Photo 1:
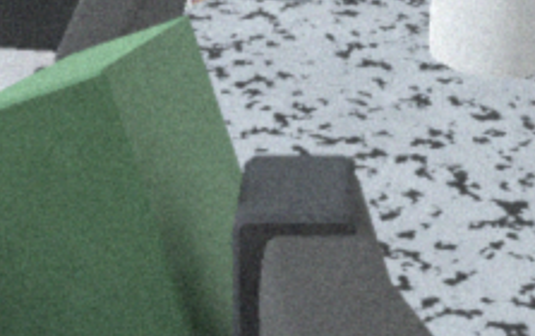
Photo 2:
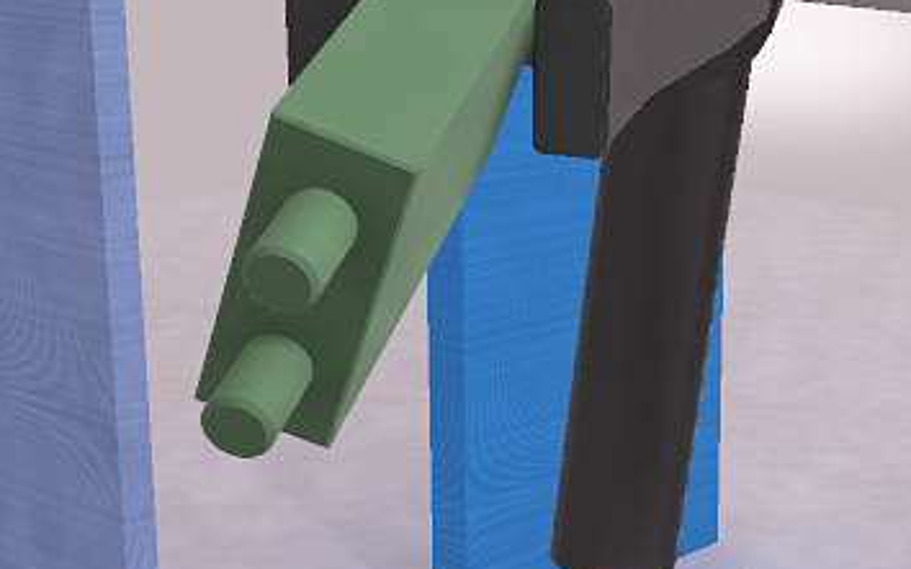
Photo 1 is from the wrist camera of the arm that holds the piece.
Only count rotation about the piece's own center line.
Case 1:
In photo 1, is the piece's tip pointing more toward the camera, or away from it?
Away
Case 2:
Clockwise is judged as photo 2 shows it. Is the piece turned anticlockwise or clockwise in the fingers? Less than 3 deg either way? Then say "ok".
Clockwise
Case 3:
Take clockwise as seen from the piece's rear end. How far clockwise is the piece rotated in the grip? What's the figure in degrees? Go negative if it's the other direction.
-18.7
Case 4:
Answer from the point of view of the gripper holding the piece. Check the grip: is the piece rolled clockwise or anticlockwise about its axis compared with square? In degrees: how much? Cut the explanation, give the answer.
18.7 deg anticlockwise
